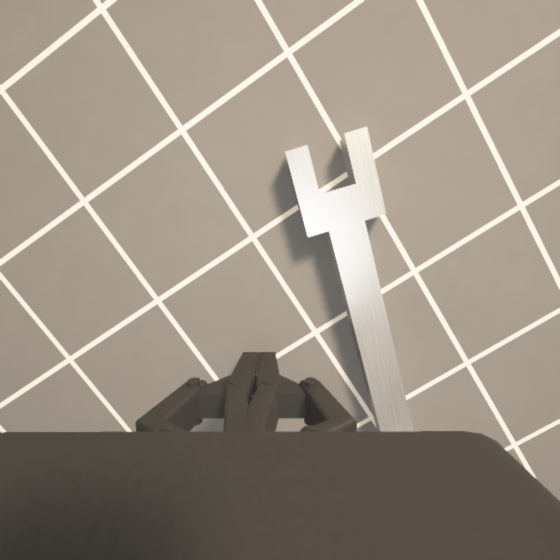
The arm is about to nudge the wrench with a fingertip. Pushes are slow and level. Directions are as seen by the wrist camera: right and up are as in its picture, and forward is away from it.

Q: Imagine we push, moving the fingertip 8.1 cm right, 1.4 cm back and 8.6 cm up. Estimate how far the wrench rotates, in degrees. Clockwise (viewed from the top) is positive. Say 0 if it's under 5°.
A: 31

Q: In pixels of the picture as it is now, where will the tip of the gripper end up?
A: (445, 170)

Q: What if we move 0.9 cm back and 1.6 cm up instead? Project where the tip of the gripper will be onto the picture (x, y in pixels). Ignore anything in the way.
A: (257, 331)

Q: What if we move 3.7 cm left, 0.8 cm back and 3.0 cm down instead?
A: (175, 432)

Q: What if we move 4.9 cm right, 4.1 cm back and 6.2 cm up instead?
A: (396, 212)
